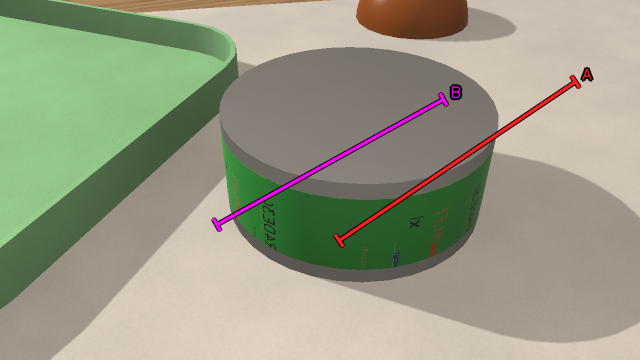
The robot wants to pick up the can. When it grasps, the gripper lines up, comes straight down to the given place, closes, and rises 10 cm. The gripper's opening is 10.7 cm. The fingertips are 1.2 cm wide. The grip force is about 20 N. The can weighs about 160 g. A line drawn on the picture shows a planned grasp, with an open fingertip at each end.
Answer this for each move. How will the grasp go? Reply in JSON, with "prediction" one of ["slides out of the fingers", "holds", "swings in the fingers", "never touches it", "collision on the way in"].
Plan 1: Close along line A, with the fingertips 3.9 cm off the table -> {"prediction": "never touches it"}
